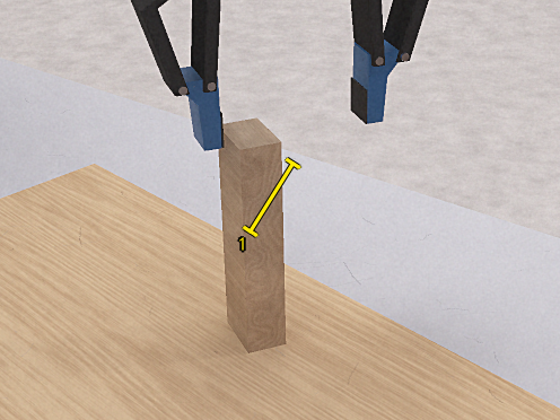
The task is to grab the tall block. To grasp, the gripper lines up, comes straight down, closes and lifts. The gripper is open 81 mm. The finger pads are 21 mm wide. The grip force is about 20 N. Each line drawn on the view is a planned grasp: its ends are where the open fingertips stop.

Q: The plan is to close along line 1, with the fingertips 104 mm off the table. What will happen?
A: A finger catches its edge, and pushes it aside.
